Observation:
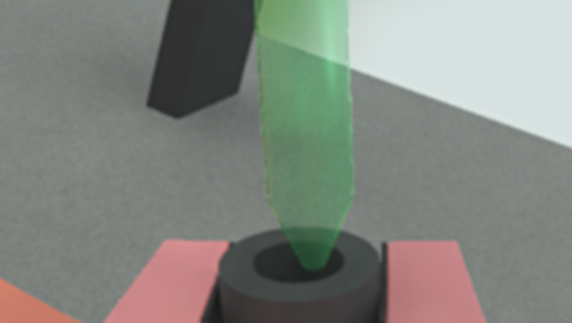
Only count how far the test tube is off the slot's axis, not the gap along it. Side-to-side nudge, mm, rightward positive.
-1 mm
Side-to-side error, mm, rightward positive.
1 mm
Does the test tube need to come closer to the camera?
No.
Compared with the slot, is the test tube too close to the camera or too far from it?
Too close
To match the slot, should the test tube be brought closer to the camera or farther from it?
Farther
